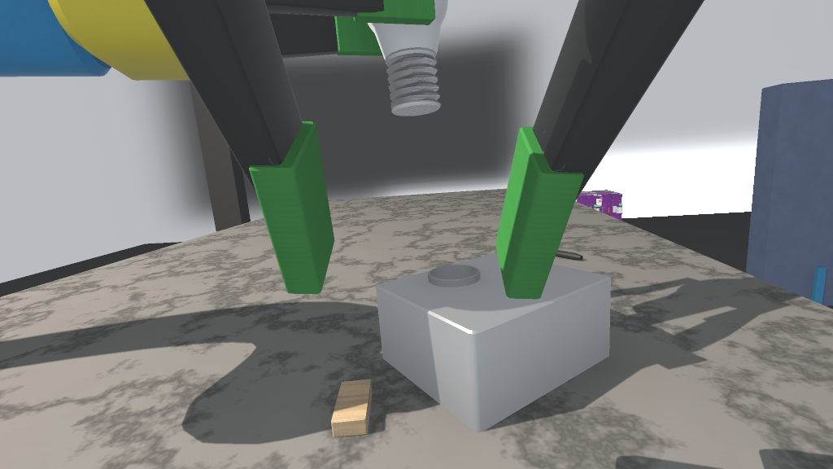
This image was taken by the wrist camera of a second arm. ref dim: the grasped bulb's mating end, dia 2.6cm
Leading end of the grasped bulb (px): [416, 110]
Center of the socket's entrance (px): [453, 271]
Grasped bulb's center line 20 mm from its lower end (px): [412, 70]
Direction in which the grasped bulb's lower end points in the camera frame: [0.11, 0.99, 0.09]
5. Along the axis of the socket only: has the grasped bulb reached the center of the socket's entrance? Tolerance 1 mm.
No
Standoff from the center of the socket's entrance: 88 mm
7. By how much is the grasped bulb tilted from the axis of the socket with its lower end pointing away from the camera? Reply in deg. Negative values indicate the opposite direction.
-5.4
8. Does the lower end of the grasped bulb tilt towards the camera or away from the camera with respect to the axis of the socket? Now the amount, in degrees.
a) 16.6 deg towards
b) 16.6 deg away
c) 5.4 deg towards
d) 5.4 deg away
c
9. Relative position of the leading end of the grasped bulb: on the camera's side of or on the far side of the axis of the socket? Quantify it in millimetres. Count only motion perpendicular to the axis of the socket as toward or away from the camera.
6 mm to the camera's side
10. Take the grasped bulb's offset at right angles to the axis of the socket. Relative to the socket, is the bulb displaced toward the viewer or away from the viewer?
Toward the viewer
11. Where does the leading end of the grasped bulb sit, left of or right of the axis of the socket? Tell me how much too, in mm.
14 mm left
